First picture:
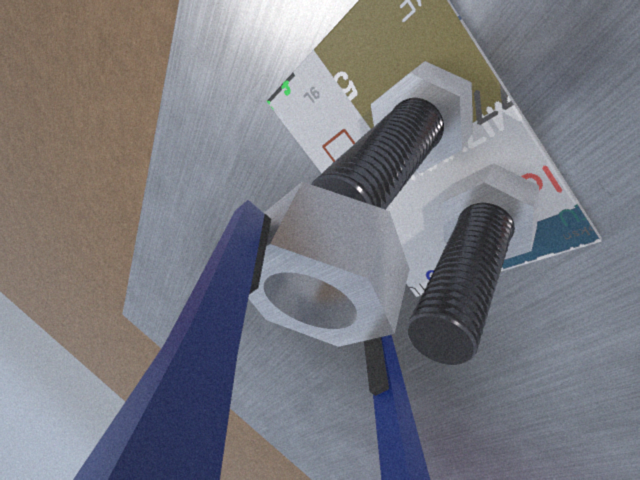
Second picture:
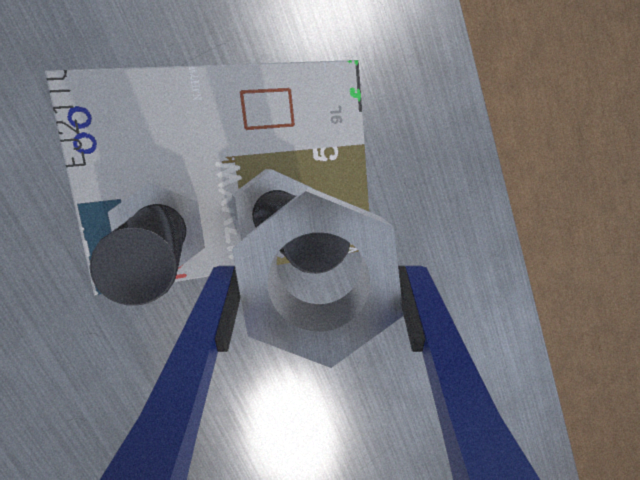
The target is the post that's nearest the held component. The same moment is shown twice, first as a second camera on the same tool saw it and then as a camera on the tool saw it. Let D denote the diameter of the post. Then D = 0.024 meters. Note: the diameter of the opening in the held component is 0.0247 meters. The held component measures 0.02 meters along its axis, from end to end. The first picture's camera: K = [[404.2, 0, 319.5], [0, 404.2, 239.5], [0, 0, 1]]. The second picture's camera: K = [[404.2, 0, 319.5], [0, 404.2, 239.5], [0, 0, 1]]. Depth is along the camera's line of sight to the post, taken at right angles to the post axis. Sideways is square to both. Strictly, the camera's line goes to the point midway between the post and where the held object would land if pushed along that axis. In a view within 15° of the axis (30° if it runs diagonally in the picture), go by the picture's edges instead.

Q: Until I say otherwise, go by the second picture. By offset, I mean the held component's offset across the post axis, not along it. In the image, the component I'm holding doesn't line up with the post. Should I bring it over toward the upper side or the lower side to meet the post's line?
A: upper
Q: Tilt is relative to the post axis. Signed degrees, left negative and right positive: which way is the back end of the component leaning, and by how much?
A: -16°
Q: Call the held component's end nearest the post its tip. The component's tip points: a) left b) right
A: b
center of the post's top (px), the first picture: (337, 209)
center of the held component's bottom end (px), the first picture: (333, 241)
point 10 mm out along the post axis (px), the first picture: (322, 226)
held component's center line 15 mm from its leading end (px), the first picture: (316, 285)
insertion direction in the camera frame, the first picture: [0.49, -0.54, 0.69]
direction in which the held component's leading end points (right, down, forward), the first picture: [0.31, -0.75, 0.59]
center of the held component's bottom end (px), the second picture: (319, 263)
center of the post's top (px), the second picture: (318, 239)
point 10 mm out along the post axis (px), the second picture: (327, 245)
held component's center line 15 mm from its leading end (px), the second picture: (319, 277)
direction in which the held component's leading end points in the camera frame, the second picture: [0.00, -0.17, 0.98]
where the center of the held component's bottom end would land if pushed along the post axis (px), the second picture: (306, 253)
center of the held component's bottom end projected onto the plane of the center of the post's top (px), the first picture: (355, 216)
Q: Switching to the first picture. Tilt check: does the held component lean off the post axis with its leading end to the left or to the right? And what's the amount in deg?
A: 15 degrees left
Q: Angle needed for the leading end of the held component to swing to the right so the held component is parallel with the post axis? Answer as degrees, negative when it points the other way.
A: 15
